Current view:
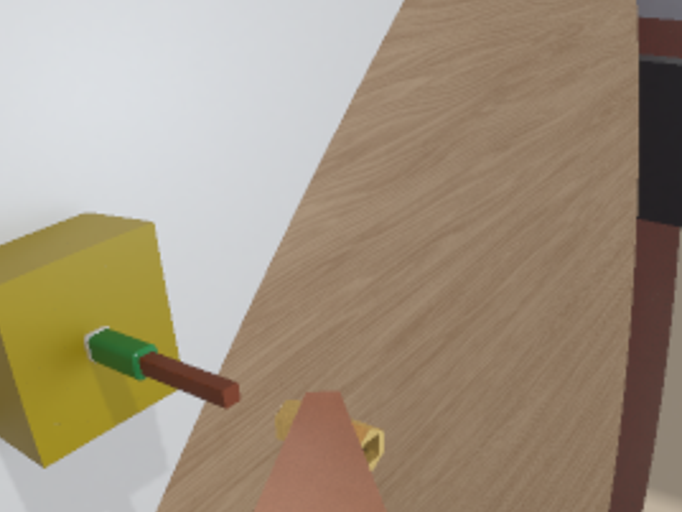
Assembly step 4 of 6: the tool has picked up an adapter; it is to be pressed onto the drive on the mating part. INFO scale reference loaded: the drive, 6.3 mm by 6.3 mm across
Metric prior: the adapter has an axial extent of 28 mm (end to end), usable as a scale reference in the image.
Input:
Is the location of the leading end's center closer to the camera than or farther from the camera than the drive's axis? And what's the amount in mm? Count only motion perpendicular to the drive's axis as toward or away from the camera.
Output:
1 mm farther
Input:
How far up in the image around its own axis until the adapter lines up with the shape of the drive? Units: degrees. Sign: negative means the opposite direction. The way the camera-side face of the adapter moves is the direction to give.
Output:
-2
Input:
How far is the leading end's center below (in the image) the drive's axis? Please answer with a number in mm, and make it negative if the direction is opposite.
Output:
0
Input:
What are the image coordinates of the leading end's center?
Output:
(288, 419)
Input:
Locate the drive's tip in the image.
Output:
(231, 395)
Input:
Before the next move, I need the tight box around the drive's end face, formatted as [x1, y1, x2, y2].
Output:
[222, 381, 241, 409]
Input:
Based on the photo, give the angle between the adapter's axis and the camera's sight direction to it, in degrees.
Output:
52
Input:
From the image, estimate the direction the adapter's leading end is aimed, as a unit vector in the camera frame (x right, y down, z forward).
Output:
[-0.77, -0.26, 0.58]
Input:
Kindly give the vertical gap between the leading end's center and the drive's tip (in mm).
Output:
22
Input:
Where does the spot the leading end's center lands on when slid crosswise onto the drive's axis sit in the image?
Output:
(286, 416)
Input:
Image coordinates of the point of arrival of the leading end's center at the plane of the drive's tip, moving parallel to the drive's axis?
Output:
(233, 397)
